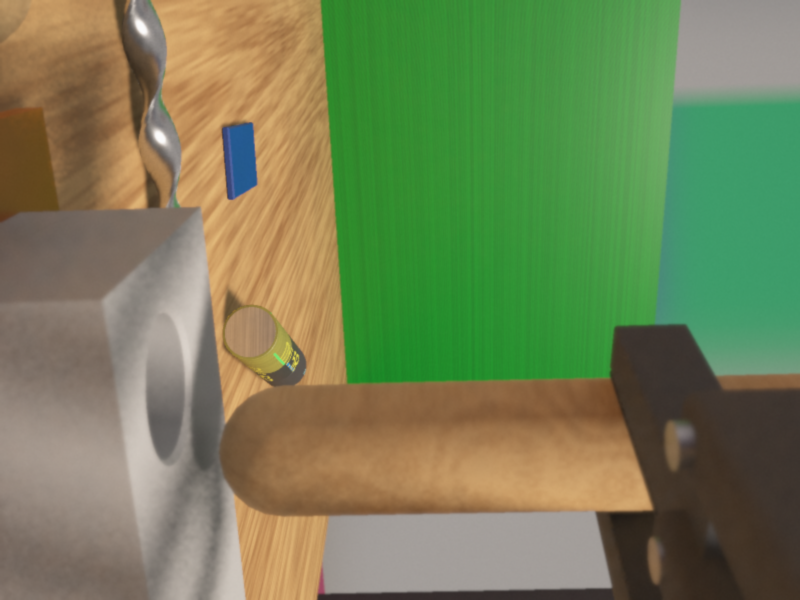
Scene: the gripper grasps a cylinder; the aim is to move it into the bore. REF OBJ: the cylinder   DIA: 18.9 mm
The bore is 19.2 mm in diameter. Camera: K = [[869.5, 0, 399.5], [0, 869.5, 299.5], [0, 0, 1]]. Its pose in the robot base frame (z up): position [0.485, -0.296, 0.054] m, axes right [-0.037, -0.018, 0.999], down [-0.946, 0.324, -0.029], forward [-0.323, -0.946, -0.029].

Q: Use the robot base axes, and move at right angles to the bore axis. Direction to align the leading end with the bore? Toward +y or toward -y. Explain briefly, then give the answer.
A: Move toward the bottom of the picture ≈ -9.2 mm, along [-0.90, 0.44, 0.00]
Move further from the camera ≈ -15.2 mm, along [-0.44, -0.90, 0.00]
y: -9.2 × 0.44 + -15.2 × -0.9 = 9.6 mm
=> +y
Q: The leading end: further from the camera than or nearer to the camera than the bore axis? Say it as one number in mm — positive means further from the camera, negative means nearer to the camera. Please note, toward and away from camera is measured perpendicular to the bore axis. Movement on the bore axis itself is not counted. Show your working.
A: Leading end at (222, 451), bore at (170, 385)
Gap along the axis ≈ 3.2 mm
Pushed straight in, it lands at (200, 452)
Its miss has a component of 30.3 px further from the camera
Scale that way ≈ 1.99 px/mm
Offset = 30.3 / 1.99 = 15.2 mm
=> +15.2
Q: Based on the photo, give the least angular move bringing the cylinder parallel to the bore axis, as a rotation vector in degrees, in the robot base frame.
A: [0, 0, 0]
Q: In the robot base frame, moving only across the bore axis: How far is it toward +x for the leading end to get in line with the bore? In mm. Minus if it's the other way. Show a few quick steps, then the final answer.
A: Move toward the bottom of the picture ≈ -9.2 mm, along [-0.90, 0.44, 0.00]
Move further from the camera ≈ -15.2 mm, along [-0.44, -0.90, 0.00]
x: -9.2 × -0.9 + -15.2 × -0.44 = 15.0 mm
=> +15.0
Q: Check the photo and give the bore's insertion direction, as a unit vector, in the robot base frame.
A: [0.00, 0.00, -1.00]
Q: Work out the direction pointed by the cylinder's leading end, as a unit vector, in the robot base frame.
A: [0.00, -0.01, -1.00]
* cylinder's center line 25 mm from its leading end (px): (392, 448)
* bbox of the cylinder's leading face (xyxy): [219, 438, 225, 464]
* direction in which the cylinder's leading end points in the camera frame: [-1.00, 0.03, 0.03]
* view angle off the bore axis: 73 degrees
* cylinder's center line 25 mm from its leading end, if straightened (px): (392, 447)
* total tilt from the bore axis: 0 degrees
